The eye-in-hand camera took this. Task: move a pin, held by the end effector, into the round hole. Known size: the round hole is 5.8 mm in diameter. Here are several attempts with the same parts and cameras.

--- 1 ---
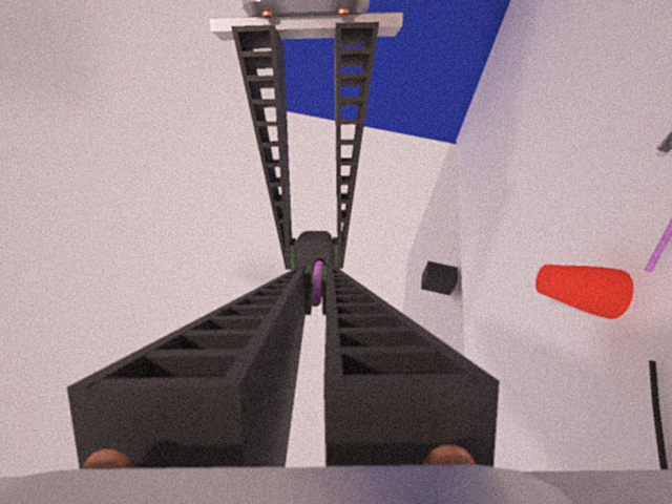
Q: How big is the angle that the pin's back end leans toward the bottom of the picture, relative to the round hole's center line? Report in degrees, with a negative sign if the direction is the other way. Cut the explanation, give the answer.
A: 0
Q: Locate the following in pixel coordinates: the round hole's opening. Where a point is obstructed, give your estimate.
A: (319, 263)

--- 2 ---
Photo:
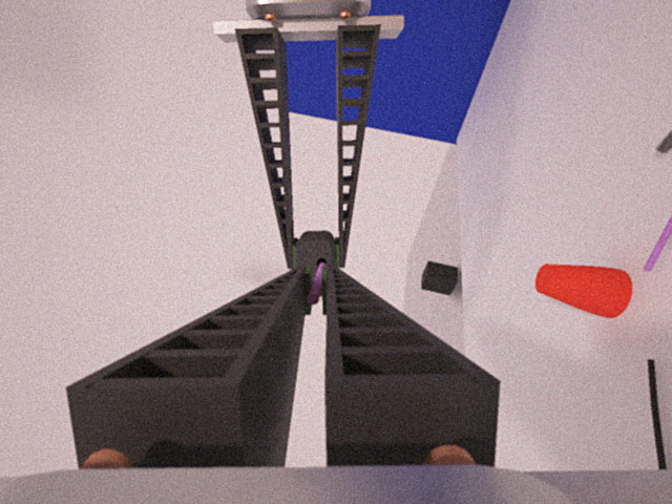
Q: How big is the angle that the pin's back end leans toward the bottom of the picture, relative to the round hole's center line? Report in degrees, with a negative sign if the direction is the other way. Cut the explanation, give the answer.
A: -2
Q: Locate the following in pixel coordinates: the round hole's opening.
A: (321, 263)

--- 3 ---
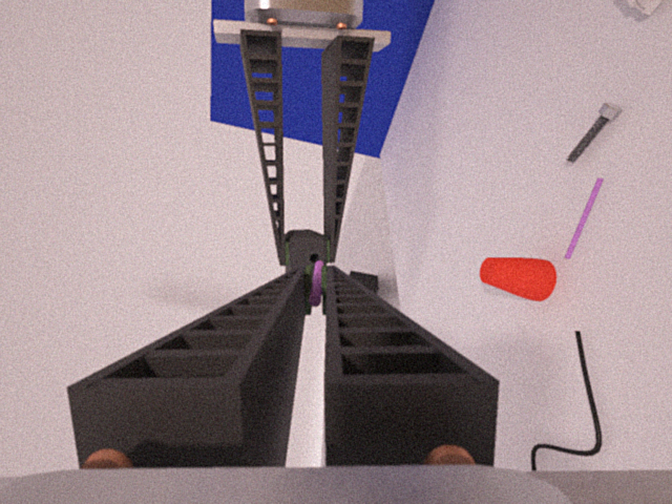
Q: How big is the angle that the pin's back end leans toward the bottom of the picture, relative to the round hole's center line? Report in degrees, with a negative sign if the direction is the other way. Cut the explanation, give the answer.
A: 2
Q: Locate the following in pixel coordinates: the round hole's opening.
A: (314, 258)

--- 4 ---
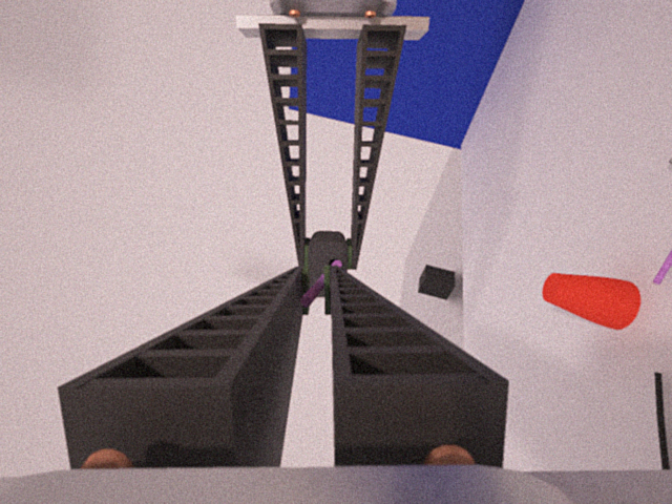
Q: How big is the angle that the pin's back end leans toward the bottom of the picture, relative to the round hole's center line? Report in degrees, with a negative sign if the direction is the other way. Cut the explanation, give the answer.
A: 1
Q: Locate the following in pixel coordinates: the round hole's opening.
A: (333, 264)

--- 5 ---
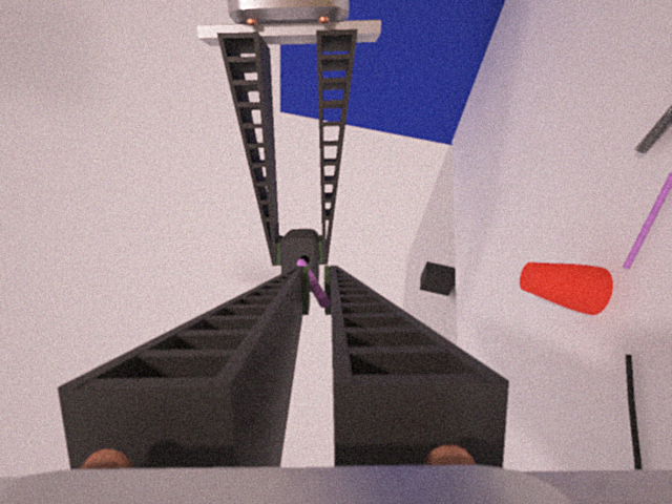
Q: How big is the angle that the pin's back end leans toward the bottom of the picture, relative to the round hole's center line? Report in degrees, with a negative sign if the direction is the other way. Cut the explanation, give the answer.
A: 2
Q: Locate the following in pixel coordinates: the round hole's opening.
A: (304, 260)
